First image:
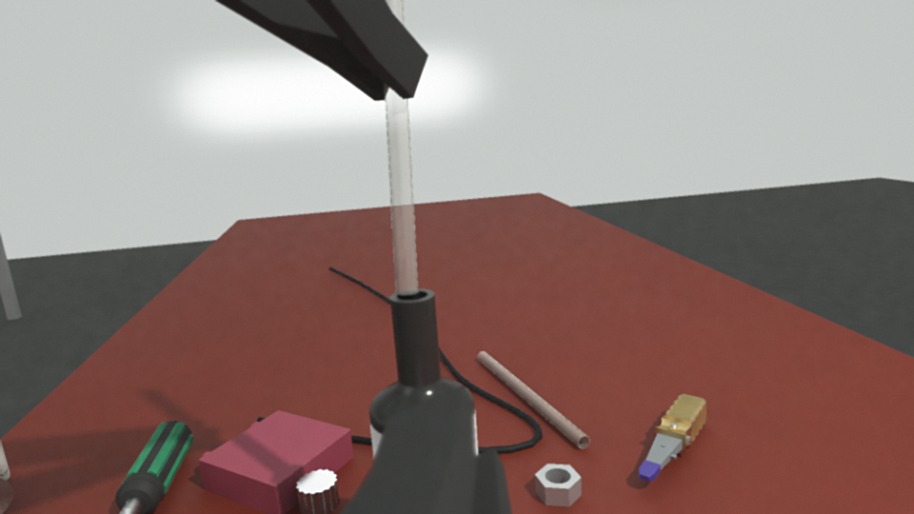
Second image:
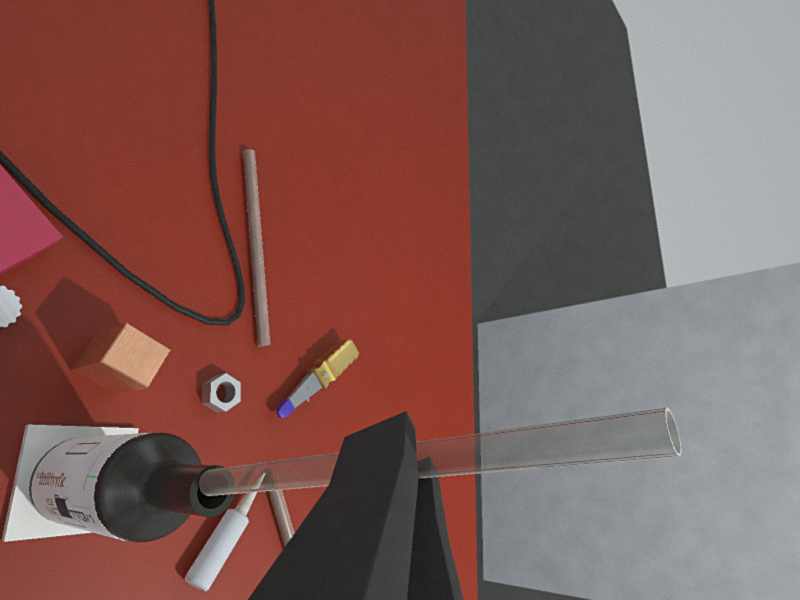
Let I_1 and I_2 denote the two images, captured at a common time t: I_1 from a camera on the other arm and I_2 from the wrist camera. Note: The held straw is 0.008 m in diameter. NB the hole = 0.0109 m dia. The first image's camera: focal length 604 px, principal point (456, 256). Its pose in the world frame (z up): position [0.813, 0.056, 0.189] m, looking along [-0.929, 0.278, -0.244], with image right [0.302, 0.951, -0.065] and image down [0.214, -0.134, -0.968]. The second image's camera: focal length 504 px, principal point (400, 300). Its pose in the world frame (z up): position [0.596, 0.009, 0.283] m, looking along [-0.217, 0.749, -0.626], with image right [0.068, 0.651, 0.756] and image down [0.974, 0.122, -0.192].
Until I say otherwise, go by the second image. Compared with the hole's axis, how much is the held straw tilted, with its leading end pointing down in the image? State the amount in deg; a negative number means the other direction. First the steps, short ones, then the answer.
Leading end at (210, 482)
50 mm back along its center line: (318, 470)
If it were straight, that would be at (312, 489)
The difference has a component of 19.3 px up in the image
At about 4.11 px/mm, that's 19.3 / 4.11 = 4.7 mm
Its back end leans asin(4.7 / 50) = 5° that way, so its leading end points down in the image
Answer: 5
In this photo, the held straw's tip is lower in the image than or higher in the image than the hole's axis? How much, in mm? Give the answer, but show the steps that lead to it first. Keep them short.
Leading end at (210, 482), hole at (213, 490)
Gap along the axis ≈ 0.5 mm
Pushed straight in, it lands at (209, 482)
Its miss has a component of 7.9 px up in the image
Scale that way ≈ 3.39 px/mm
Offset = 7.9 / 3.39 = 2.3 mm
Answer: Higher, 2.3 mm
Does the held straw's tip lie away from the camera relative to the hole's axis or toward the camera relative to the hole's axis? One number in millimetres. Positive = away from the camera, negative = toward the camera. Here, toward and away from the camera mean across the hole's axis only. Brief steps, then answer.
The second image: leading end at (210, 482), hole at (213, 490)
The first image: leading end at (406, 292), hole at (412, 295)
Let g be the gap along the axis, d the offset away from the second image's camera, and s the offset downward in the second image
s ≈ -2.3 mm
In the second image it looks -1.3 mm out along the axis: 0.5 g + 0.86 d + 0.01 s = -1.3
In the first image it looks 1.2 mm out along the axis: 0.95 g - 0.3 s = 1.2
Solving: g = 0.5 mm, d = -1.8 mm
Answer: -1.8
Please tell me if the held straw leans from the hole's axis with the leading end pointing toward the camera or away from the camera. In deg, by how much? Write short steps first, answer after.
If it were straight, the held straw would be seen about 30° from end-on
It's seen about 32° from end-on
Its back end leans 32 - 30 = 2° away from the camera, so its leading end points toward the camera
Answer: Toward, 2°
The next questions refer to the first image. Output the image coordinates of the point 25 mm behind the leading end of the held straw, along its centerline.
(403, 221)
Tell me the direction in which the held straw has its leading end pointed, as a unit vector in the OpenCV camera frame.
[0.04, 0.99, 0.15]
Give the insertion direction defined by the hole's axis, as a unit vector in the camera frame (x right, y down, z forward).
[0.07, 0.97, 0.24]
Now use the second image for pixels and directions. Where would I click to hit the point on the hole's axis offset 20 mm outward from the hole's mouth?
(248, 493)
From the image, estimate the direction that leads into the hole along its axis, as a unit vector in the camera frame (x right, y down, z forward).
[-0.76, 0.19, 0.63]
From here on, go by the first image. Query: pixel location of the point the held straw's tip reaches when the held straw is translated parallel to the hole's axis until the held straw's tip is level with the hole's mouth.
(407, 293)
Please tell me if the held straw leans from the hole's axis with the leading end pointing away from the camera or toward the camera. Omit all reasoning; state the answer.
Toward
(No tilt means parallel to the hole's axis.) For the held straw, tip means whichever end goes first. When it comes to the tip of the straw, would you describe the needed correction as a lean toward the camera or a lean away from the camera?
Away
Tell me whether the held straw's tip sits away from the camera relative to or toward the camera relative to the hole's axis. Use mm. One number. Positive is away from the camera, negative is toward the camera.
2.4
